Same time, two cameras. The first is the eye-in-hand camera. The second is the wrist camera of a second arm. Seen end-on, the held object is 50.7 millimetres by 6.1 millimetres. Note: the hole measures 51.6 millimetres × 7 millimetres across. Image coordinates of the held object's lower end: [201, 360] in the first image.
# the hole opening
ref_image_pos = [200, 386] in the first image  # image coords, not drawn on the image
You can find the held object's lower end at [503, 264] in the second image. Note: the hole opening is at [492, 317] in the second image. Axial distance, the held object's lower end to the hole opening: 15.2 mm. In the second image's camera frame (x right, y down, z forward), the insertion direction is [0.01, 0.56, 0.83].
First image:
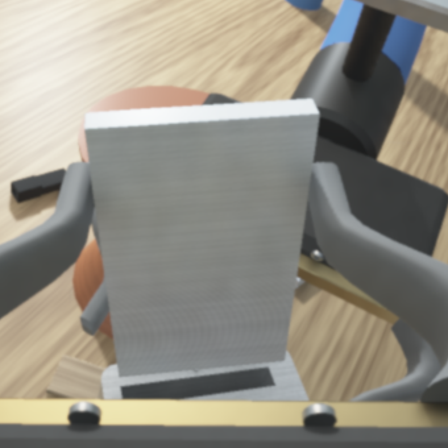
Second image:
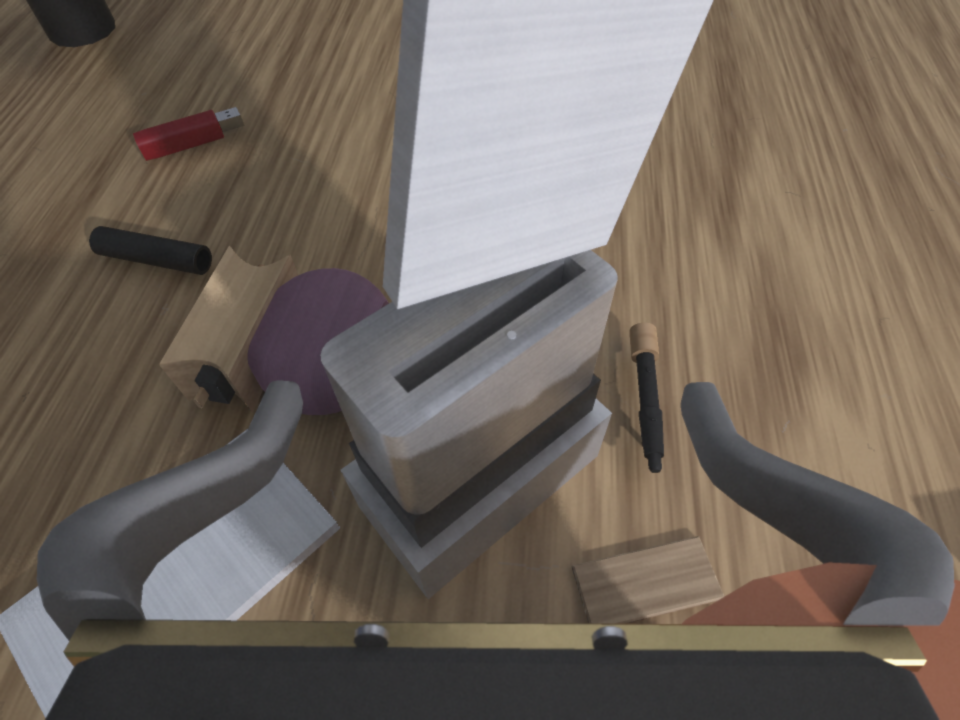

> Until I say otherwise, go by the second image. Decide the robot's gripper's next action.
Tilt the held object's top 10.7 deg left and 5.0 deg to the near side, pivoting on its tip. Turn it 8.8 deg counterclockwise, as seen from its top. Shift the held object 2.1 mm left and 1.9 mm to the near side. Then slide it straight in.
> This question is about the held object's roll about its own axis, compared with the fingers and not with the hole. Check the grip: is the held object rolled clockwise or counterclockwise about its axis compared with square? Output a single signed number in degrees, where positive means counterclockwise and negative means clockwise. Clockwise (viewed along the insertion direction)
6.7
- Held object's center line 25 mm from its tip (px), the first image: [201, 308]
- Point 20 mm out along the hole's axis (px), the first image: [213, 350]
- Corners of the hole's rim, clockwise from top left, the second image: [388, 371], [565, 253], [586, 270], [407, 393]
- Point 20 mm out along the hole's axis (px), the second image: [492, 254]
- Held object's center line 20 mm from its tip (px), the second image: [526, 181]
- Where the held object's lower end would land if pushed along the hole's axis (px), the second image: [502, 311]
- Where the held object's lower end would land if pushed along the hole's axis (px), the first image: [191, 387]
